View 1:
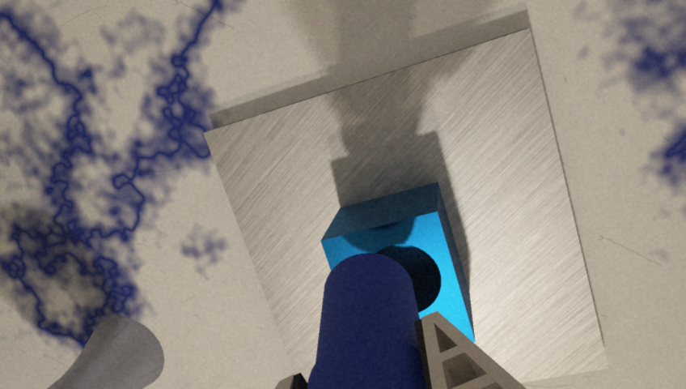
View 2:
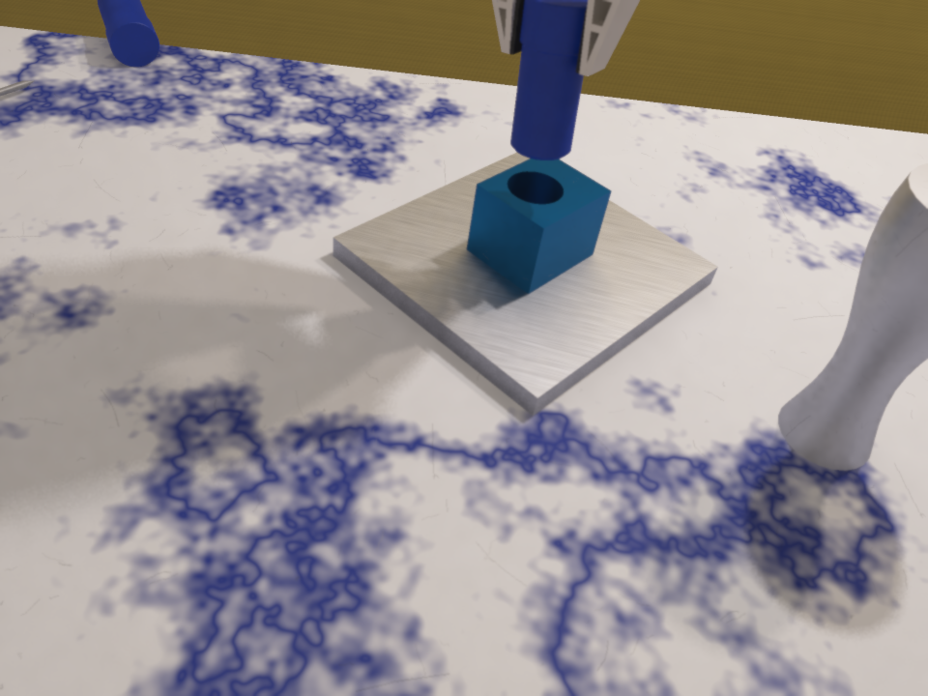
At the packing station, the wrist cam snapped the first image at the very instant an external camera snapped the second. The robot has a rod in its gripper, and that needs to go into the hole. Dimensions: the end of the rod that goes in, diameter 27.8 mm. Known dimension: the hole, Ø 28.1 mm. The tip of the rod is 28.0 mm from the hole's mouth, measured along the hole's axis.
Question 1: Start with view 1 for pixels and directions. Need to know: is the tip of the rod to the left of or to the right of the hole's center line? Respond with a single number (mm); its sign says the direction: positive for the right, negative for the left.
-10.3

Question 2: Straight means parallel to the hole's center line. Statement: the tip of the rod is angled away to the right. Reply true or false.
false

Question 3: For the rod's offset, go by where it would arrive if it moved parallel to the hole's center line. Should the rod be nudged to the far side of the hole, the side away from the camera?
Yes

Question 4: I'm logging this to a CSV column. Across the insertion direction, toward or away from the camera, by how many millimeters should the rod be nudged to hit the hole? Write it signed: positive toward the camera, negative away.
-7.1
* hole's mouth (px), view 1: (402, 280)
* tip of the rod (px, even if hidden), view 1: (368, 290)
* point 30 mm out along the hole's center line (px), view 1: (395, 321)
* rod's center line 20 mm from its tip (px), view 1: (370, 326)
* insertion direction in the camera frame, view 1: [0.17, -0.28, 0.95]
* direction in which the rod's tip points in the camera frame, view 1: [0.02, -0.32, 0.95]
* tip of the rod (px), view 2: (540, 149)
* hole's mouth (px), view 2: (535, 187)
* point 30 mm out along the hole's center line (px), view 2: (547, 133)
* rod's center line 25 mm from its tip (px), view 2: (548, 95)
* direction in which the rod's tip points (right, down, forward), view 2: [-0.08, 0.81, 0.58]
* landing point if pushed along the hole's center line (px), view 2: (529, 200)
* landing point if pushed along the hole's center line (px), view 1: (378, 256)
